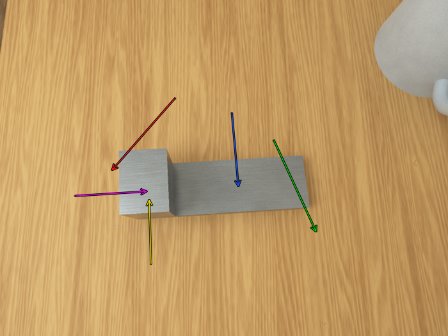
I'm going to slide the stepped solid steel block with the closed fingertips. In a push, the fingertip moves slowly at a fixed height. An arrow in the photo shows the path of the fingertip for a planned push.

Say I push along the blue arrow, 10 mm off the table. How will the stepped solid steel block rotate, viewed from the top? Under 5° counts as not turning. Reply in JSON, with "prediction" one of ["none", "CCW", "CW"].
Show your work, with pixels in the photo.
The push goes from (231, 113) to (238, 185).
In the photo, it goes mostly down.
The center of mass is at (193, 187).
The push's line passes right of the center of mass.
Pushing down, right of the center of mass, turns it clockwise.
Answer: {"prediction": "CW"}
